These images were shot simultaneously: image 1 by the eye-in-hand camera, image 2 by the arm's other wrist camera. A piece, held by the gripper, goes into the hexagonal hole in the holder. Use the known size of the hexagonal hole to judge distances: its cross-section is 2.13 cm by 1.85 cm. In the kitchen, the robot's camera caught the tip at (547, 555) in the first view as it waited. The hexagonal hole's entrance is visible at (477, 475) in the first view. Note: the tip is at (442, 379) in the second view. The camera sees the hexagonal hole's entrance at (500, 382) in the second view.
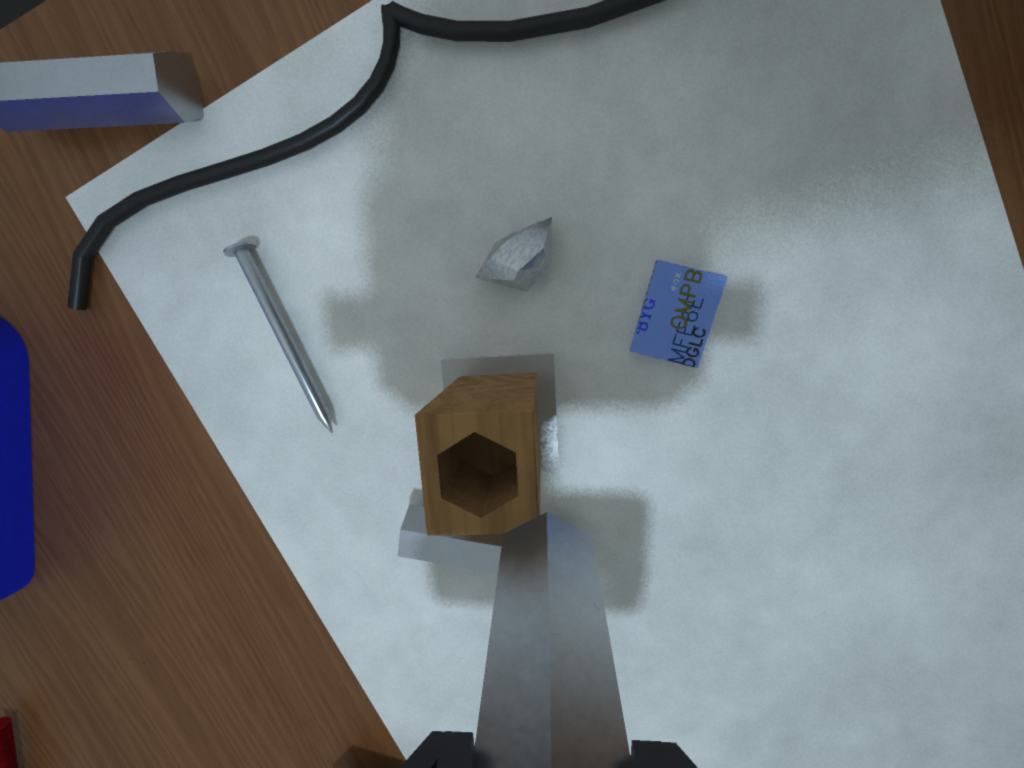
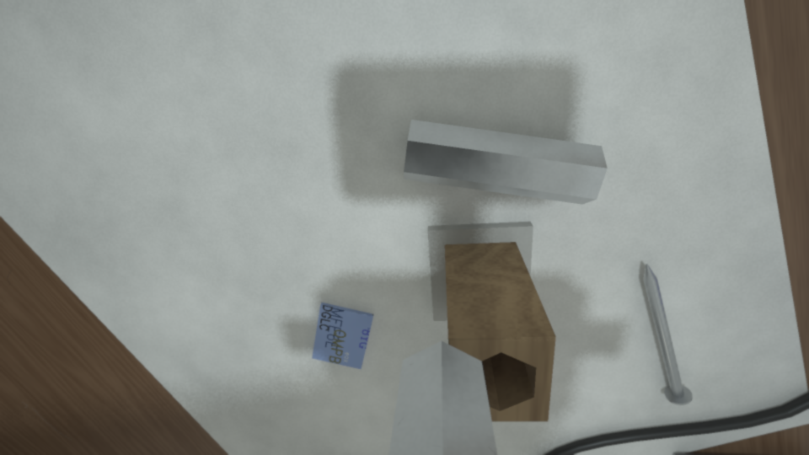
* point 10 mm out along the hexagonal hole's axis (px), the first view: (470, 493)
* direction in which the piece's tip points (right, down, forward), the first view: [0.07, -0.30, 0.95]
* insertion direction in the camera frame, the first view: [0.07, -0.18, 0.98]
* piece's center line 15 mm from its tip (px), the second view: (442, 430)
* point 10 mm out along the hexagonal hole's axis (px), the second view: (506, 413)
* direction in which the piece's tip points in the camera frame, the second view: [0.08, -0.28, 0.96]
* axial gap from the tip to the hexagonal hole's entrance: 12.0 mm
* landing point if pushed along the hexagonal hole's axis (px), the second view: (441, 345)
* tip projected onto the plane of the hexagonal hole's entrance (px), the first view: (546, 526)
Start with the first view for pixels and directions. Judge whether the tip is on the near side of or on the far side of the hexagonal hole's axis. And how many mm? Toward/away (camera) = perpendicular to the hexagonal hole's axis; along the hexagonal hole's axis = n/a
far side, 9.8 mm
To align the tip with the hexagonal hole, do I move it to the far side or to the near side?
near side
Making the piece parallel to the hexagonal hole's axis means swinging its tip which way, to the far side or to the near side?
far side
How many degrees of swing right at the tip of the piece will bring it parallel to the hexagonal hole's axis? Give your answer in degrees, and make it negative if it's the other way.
1
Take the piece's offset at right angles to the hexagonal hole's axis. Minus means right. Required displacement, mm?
17.9 mm
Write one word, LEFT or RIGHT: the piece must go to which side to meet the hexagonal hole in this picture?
LEFT
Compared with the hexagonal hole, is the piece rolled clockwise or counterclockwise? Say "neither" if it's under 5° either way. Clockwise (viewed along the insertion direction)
neither
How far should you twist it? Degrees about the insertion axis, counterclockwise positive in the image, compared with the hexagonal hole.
+2
